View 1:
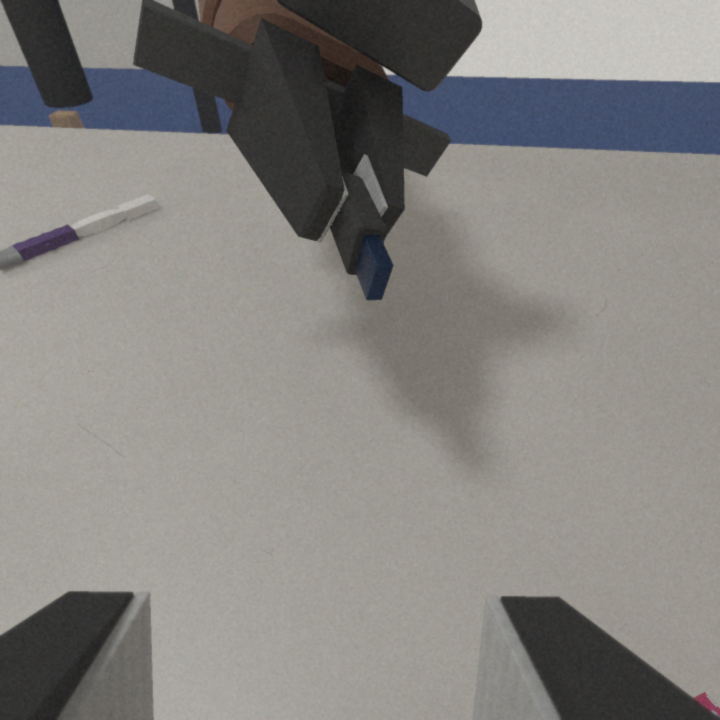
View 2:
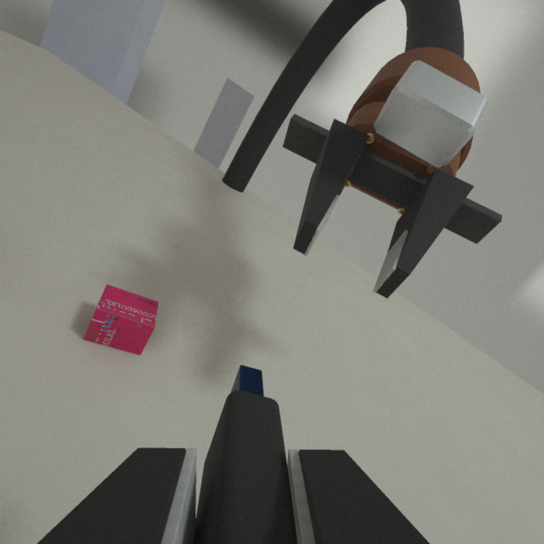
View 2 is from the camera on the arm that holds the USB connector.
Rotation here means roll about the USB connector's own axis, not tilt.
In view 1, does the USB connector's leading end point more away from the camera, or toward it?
toward
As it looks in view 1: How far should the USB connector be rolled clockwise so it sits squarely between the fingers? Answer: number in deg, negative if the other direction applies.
15.5
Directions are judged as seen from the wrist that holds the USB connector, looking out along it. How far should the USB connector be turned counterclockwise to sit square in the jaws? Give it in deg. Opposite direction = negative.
15.5
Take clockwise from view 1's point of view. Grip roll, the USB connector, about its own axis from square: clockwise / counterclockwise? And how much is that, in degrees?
15.5° counterclockwise
